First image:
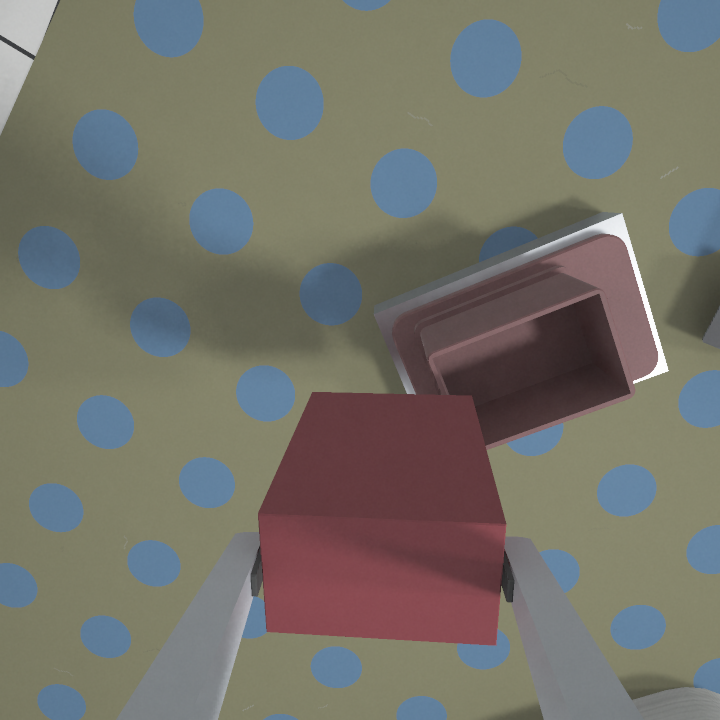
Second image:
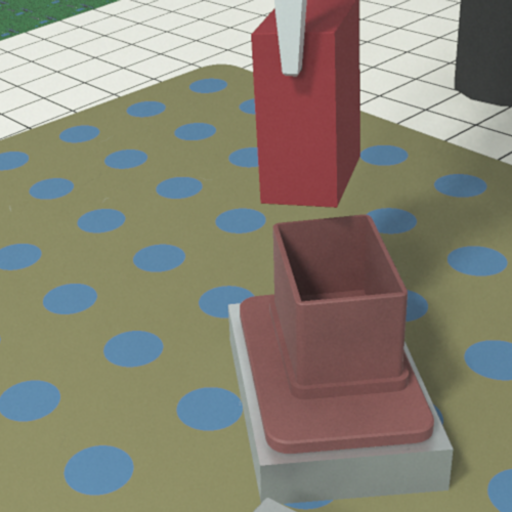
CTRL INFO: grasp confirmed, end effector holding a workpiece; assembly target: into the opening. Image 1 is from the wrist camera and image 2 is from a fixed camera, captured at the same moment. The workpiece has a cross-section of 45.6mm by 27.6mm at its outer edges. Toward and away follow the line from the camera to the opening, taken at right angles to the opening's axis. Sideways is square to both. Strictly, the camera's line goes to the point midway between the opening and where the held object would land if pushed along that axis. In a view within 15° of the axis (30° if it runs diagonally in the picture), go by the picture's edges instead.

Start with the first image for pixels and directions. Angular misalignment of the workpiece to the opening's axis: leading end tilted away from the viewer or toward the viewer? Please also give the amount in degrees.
1° toward

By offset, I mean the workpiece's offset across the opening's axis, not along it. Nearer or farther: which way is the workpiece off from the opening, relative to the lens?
Farther

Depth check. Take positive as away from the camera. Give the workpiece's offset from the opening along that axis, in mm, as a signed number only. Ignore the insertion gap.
+0.9

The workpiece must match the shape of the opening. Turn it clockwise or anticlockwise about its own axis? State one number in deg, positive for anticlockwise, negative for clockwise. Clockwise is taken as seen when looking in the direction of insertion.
23

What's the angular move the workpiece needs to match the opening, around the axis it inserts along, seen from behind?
23 degrees counterclockwise

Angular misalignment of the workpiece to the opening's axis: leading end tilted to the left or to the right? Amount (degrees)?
3° right

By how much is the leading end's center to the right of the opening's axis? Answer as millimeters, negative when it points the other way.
-44.6

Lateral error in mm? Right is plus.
-44.6 mm
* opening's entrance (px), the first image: (531, 375)
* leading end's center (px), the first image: (390, 437)
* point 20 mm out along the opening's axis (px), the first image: (550, 399)
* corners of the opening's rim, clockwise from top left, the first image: (432, 358), (599, 293), (630, 393), (469, 451)
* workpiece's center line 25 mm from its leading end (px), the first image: (387, 480)
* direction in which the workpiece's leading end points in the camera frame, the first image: [0.08, -0.31, 0.95]
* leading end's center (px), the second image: (312, 179)
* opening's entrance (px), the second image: (335, 256)
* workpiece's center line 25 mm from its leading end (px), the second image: (310, 116)
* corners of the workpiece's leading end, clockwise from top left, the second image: (290, 154), (360, 156), (337, 208), (260, 203)
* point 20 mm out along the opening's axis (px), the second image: (336, 204)
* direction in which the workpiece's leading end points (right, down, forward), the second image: [0.13, 0.87, 0.48]
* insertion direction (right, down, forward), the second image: [0.11, 0.84, 0.53]
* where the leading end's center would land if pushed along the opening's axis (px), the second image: (312, 195)
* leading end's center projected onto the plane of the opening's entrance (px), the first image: (390, 428)
